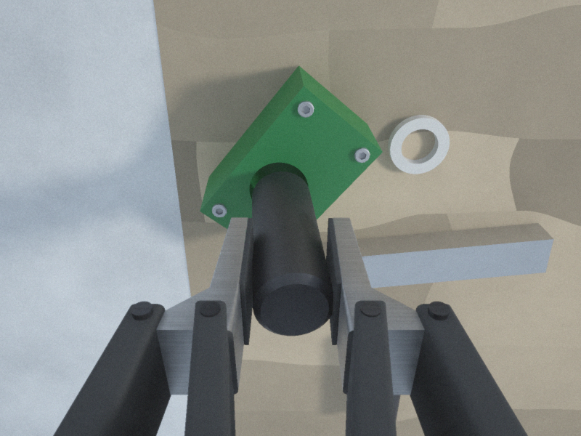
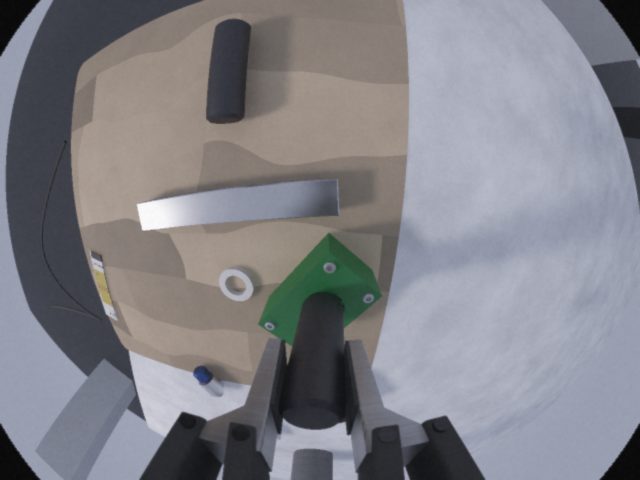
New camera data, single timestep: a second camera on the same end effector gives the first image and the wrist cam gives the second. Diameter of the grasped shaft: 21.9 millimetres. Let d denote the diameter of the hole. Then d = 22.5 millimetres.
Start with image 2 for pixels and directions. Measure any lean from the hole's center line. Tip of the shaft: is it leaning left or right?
Right.

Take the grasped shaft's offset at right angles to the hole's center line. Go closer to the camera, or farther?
Farther.

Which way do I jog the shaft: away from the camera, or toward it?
away

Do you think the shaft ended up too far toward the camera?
Yes

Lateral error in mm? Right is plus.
-0.7 mm

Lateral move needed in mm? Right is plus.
0.7 mm

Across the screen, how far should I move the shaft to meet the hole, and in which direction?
0.7 mm to the right
